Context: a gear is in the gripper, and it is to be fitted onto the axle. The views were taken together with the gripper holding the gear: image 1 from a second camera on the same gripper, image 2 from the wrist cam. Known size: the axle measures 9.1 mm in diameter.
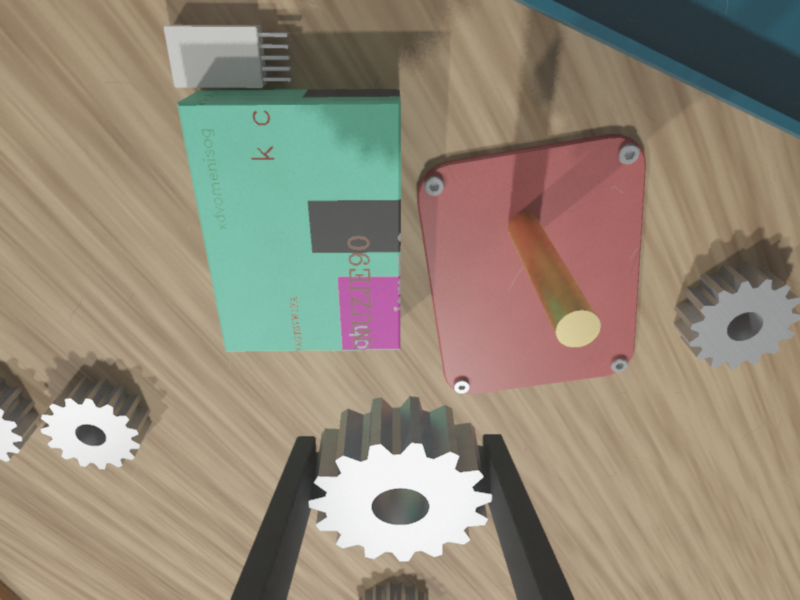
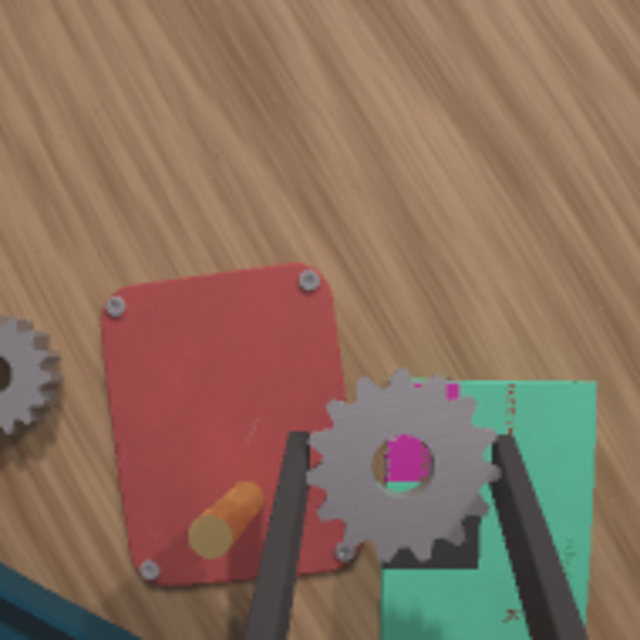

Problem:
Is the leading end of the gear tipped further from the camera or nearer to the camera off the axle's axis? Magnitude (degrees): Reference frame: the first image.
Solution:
nearer, 2°
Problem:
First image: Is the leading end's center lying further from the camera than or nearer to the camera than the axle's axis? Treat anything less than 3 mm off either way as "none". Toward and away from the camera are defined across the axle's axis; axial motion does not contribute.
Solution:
further
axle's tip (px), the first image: (578, 329)
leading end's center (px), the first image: (399, 457)
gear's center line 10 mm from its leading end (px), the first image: (400, 500)
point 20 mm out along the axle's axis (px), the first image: (611, 391)
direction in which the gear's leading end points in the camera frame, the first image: [0.00, -0.53, 0.85]
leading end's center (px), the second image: (400, 462)
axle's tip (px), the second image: (209, 537)
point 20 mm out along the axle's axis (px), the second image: (189, 557)
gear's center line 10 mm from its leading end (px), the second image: (403, 466)
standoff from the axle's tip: 17.0 mm
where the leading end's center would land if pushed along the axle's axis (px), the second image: (397, 453)
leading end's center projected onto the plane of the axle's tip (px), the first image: (398, 400)
